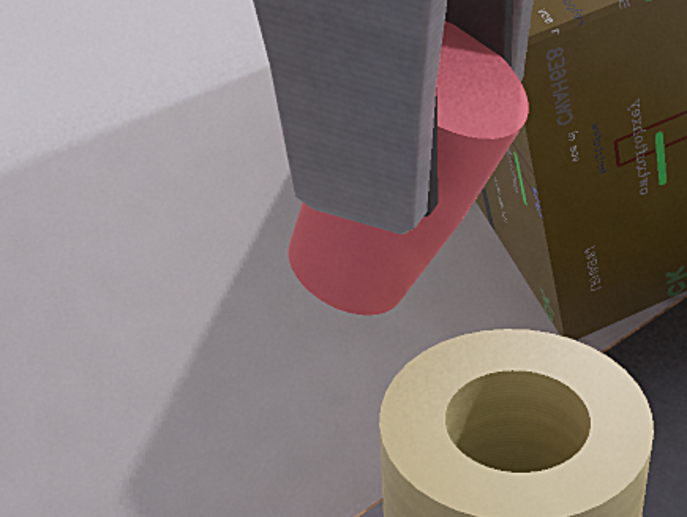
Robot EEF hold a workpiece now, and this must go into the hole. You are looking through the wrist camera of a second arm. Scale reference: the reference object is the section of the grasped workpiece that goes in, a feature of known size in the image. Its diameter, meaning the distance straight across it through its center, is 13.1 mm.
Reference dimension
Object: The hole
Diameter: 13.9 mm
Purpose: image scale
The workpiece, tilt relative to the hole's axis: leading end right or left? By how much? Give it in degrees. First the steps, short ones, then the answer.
Leading end at [347, 268]
20 mm back along its center line: [433, 104]
If it were straight, that would be at [335, 73]
The difference has a component of 98.0 px right
At about 12.71 px/mm, that's 98.0 / 12.71 = 7.7 mm
Its rear end leans asin(7.7 / 20) = 23° that way, so its leading end points left
Answer: 23° left

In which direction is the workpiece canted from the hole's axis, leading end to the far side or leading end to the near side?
far side

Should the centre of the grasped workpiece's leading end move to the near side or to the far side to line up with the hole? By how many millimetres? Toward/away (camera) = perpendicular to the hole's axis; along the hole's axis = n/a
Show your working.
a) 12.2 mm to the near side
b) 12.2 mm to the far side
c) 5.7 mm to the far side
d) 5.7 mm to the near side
Leading end at [347, 268], hole at [518, 420]
Gap along the axis ≈ 13.3 mm
Pushed straight in, it lands at [354, 377]
Its miss has a component of 41.3 px to the far side
Scale that way ≈ 7.28 px/mm
Offset = 41.3 / 7.28 = 5.7 mm
Answer: d

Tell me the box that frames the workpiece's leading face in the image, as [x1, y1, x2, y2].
[288, 223, 404, 315]

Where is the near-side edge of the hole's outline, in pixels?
[521, 472]

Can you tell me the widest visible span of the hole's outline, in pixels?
145

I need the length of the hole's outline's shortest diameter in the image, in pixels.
102

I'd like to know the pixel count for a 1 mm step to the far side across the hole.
7.4

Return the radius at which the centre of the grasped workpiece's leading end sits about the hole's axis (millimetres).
16.5

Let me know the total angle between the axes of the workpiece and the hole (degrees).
23
